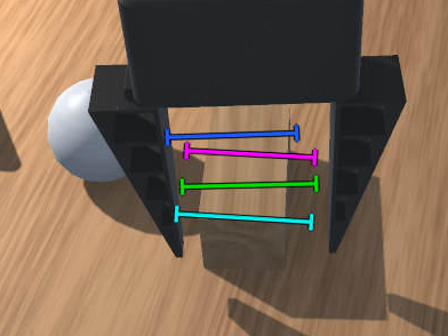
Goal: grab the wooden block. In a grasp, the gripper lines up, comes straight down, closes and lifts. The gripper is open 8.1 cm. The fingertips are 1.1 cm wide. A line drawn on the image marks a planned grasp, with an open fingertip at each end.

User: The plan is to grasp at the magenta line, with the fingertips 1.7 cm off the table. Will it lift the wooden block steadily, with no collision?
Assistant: Yes.
